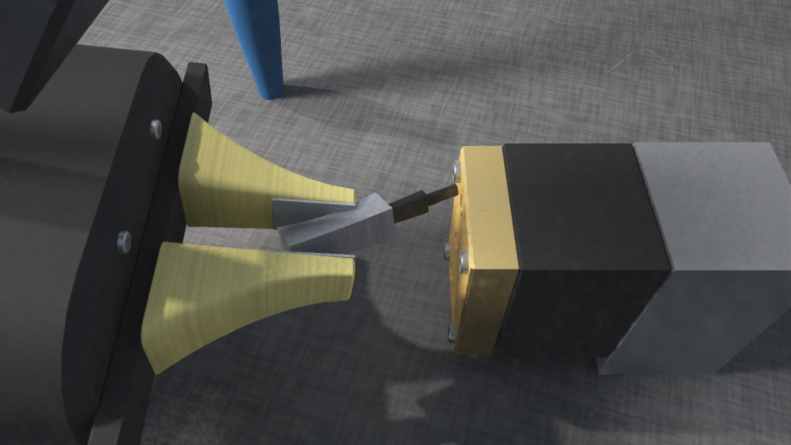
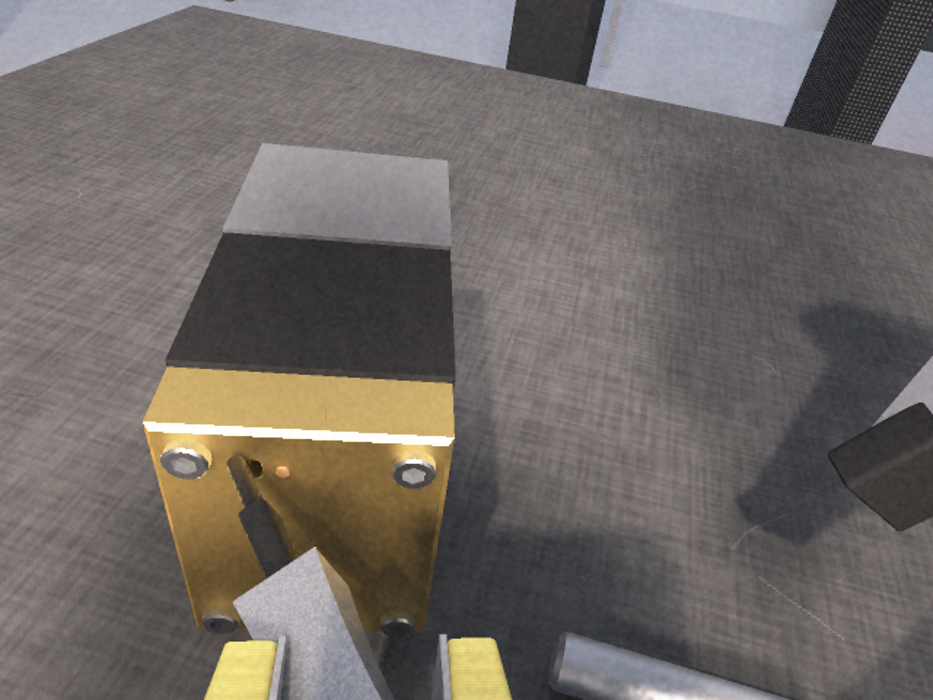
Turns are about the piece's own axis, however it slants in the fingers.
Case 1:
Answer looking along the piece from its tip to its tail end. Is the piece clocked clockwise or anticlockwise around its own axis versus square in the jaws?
Clockwise

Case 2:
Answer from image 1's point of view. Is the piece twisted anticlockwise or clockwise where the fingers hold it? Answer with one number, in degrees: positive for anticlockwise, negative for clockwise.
+23

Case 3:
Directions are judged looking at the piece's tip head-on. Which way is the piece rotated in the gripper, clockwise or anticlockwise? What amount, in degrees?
Clockwise, 23 degrees
